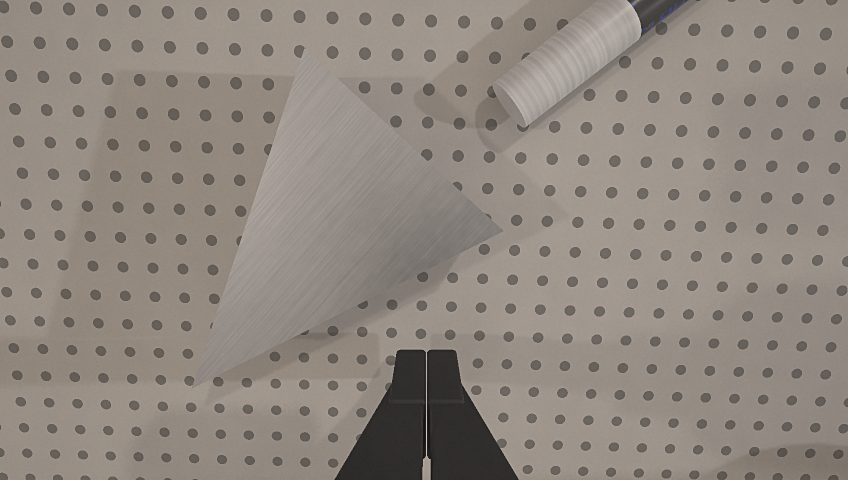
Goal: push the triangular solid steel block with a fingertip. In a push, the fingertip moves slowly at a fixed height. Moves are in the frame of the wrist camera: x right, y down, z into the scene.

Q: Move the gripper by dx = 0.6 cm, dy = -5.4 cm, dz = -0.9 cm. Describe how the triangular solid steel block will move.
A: It slides, and turns counterclockwise by about 30° (seen from above).
